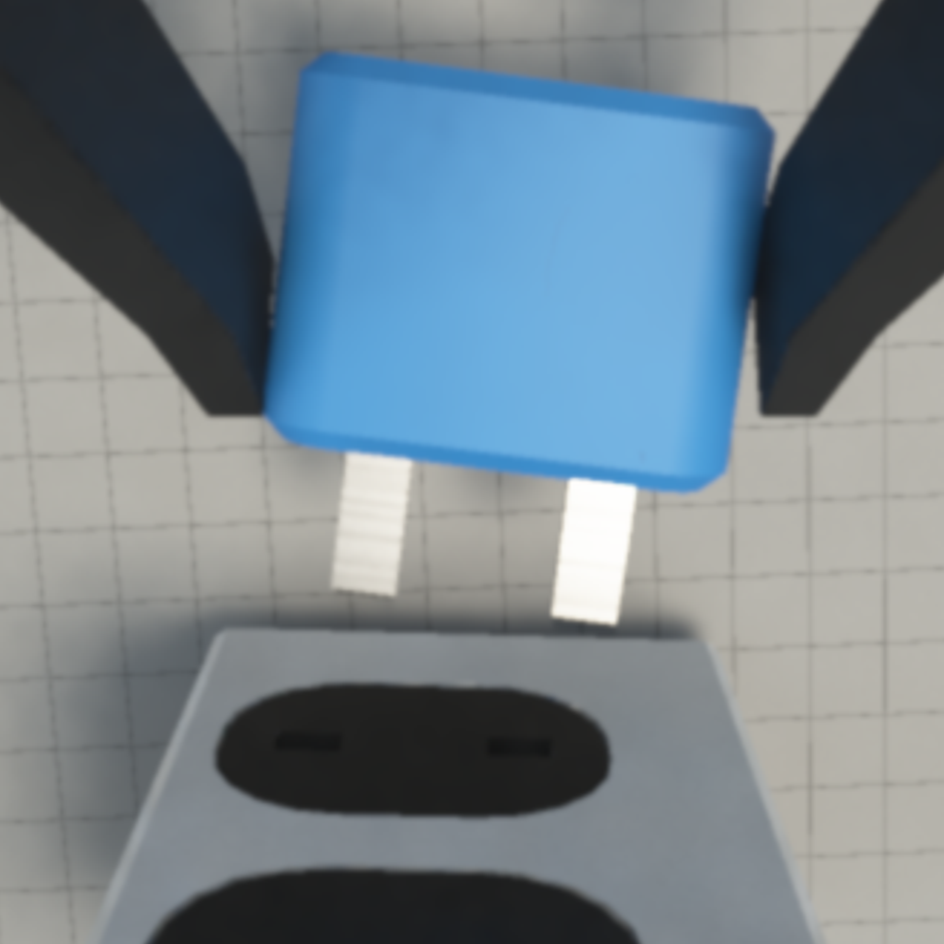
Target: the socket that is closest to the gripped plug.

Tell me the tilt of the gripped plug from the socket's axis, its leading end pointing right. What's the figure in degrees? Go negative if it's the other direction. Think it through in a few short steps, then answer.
Leading end at (473, 604)
50 mm back along its center line: (538, 104)
If it were straight, that would be at (490, 101)
The difference has a component of 48.9 px right
At about 10.46 px/mm, that's 48.9 / 10.46 = 4.7 mm
Its rear end leans asin(4.7 / 50) = 5° that way, so its leading end points left
=> -5
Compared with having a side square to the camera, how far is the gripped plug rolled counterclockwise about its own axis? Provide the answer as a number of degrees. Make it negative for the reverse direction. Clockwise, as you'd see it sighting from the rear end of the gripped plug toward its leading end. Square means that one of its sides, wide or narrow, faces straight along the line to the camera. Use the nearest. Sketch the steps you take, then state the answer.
Across its leading end, its midline runs from (332, 587) to (613, 621)
Square to the camera, that would run from (333, 586) to (613, 622)
So it's rolled about 1° counterclockwise
=> 1
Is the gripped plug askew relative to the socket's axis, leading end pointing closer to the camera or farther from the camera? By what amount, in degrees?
Closer, 3 deg
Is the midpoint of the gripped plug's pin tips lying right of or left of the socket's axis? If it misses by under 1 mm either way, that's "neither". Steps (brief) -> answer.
Leading end at (473, 604), socket at (414, 743)
Gap along the axis ≈ 16.8 mm
Pushed straight in, it lands at (468, 761)
Its miss has a component of 54.0 px right
Scale that way ≈ 9.71 px/mm
Offset = 54.0 / 9.71 = 5.6 mm
=> Right
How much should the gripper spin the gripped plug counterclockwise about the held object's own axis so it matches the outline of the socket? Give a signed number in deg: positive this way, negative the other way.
1
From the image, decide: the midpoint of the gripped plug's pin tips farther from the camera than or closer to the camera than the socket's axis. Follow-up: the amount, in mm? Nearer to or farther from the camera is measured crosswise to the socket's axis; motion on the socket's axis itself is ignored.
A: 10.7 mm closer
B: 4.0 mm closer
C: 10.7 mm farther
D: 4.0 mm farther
B
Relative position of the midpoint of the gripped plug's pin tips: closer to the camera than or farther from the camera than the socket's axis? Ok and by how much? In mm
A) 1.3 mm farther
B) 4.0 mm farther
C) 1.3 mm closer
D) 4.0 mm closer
D
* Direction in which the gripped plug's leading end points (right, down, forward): [-0.13, 0.98, 0.12]
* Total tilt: 6 deg
